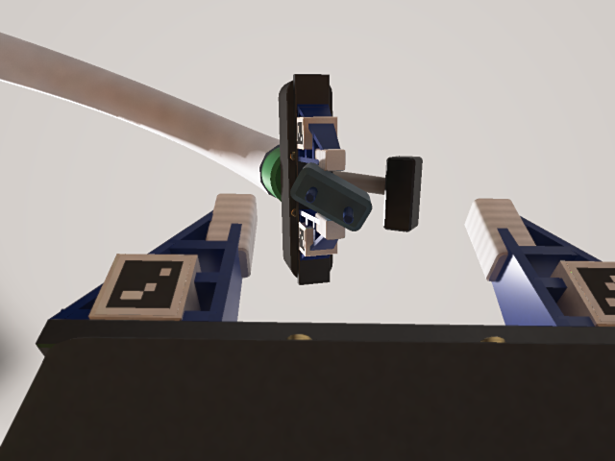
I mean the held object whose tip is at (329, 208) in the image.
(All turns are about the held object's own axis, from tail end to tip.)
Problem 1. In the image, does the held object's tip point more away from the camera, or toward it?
toward
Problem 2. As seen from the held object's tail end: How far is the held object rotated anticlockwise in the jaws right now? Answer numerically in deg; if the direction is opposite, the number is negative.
30
